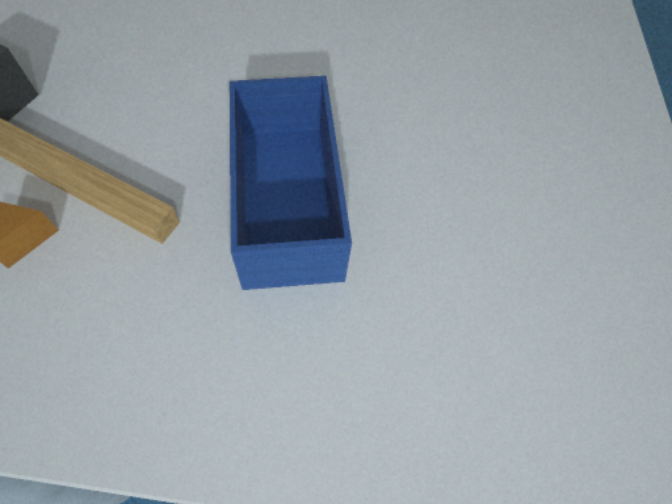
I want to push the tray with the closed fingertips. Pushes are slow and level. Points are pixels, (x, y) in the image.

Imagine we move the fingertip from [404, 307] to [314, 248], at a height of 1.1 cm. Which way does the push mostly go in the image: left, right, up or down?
left

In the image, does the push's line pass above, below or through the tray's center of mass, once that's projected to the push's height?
Below it

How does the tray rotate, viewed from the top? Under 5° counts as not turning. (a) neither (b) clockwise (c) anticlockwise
b
